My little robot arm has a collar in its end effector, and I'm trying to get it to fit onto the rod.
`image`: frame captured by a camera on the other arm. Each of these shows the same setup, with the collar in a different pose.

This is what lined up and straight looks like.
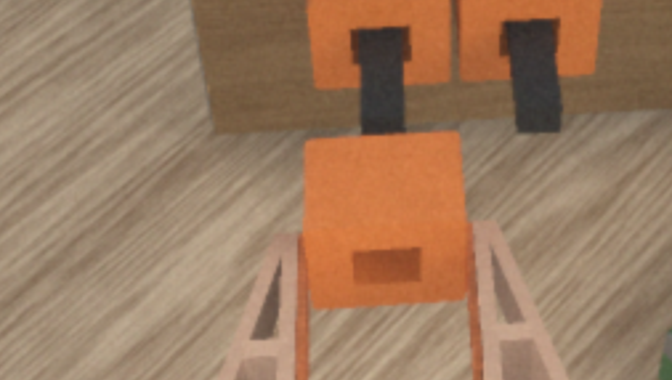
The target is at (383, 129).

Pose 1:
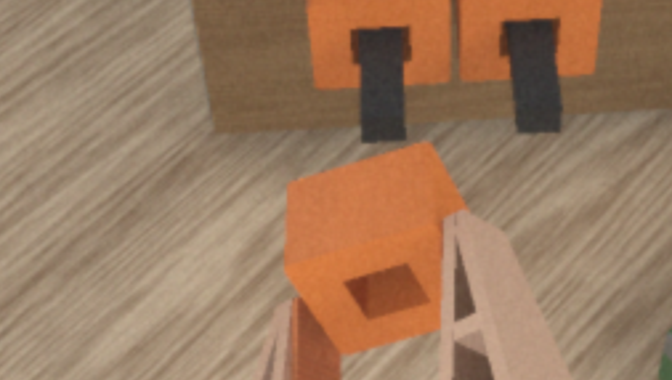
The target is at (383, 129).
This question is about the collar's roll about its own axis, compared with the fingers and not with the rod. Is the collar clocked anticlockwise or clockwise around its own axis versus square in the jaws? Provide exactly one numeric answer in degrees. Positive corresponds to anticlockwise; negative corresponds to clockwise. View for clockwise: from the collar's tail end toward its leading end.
-21.5
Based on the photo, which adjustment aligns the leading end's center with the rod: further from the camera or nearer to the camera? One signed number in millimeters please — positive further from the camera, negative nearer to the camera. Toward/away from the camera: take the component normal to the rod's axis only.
-2.6
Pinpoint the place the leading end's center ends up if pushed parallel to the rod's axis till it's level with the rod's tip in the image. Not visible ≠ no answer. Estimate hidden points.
(383, 137)

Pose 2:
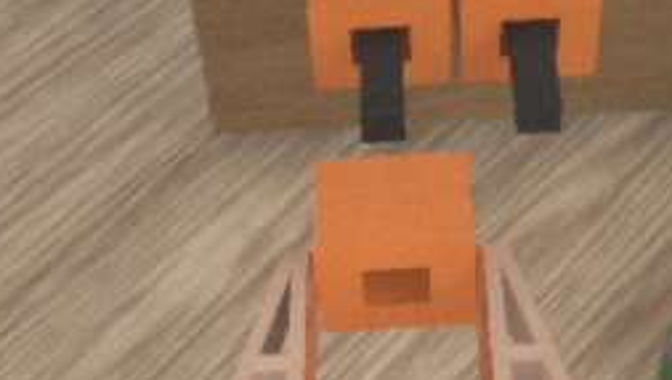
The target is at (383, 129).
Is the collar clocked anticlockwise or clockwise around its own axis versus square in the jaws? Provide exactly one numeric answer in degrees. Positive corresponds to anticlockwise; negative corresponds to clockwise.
+1.9
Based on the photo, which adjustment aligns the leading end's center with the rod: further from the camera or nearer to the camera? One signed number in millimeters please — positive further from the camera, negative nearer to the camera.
-4.6
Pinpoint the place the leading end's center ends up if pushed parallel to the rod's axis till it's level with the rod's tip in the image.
(392, 142)

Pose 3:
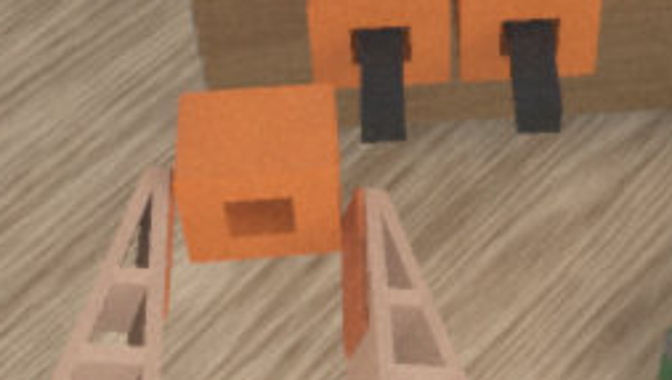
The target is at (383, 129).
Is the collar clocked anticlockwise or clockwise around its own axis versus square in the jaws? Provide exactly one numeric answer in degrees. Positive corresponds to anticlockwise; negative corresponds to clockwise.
+18.2
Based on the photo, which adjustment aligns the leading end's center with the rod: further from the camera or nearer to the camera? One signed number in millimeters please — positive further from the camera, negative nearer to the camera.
+3.2
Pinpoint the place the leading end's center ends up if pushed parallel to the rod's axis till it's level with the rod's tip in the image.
(262, 123)

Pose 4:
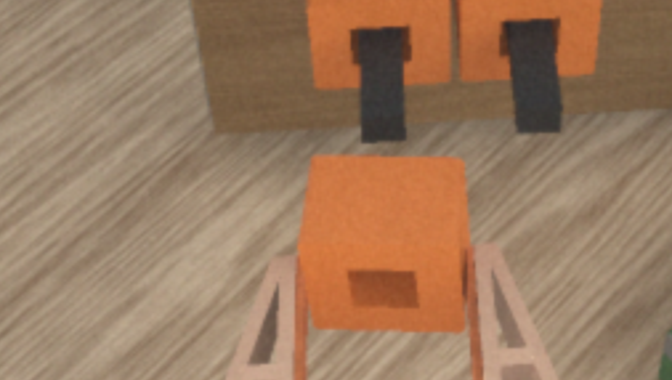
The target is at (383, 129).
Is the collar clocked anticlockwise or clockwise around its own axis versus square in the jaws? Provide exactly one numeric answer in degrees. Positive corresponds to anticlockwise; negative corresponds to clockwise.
+2.6
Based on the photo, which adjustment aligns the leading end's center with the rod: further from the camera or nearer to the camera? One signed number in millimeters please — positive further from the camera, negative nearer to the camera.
-4.3
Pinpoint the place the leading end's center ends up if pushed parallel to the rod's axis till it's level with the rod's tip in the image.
(390, 142)

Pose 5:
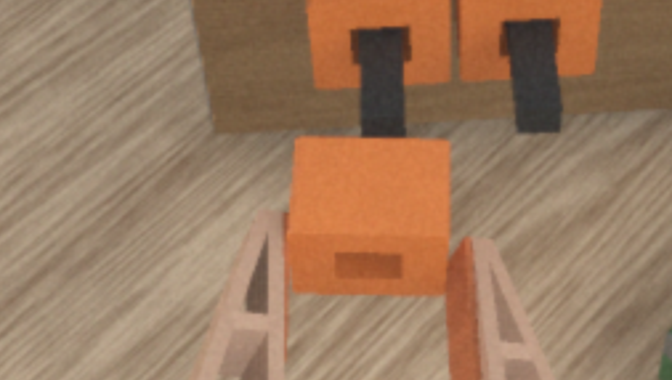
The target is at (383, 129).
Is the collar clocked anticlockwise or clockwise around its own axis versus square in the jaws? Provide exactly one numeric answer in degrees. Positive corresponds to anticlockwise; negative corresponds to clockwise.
+18.6
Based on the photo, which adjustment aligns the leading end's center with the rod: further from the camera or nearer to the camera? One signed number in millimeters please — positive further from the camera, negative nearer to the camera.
-0.1
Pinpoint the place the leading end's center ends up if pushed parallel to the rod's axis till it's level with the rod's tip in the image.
(372, 130)

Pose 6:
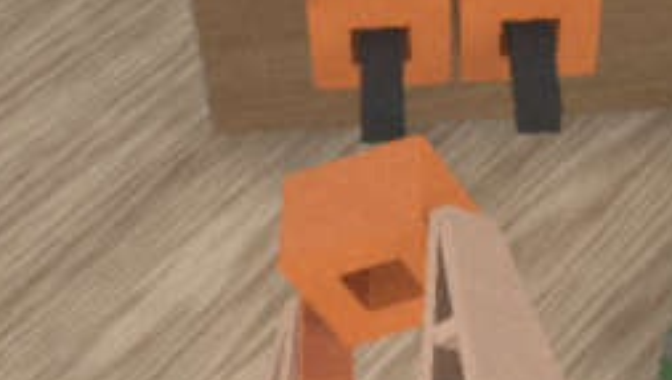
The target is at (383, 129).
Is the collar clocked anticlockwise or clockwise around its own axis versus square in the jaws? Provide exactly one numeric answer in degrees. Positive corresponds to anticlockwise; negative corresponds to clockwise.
-25.6
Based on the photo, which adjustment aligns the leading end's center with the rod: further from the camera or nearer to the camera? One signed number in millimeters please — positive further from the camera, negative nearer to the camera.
+0.2
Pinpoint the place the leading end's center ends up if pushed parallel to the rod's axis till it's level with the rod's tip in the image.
(383, 129)

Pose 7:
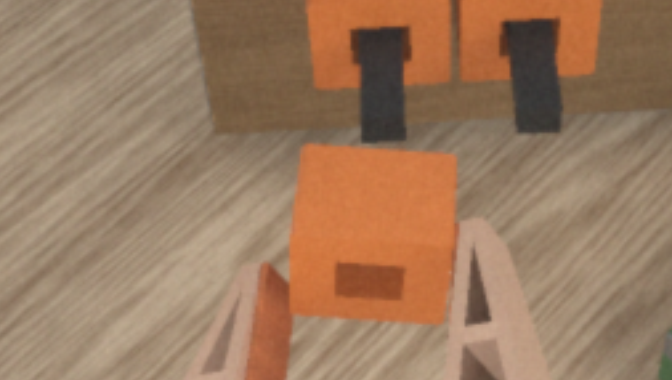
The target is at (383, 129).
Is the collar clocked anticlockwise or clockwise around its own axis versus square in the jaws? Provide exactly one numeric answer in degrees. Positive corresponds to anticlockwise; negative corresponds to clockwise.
-28.4
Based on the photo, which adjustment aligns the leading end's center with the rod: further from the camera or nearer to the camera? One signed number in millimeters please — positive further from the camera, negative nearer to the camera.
-0.3
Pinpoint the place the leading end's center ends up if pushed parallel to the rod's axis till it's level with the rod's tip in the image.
(375, 131)
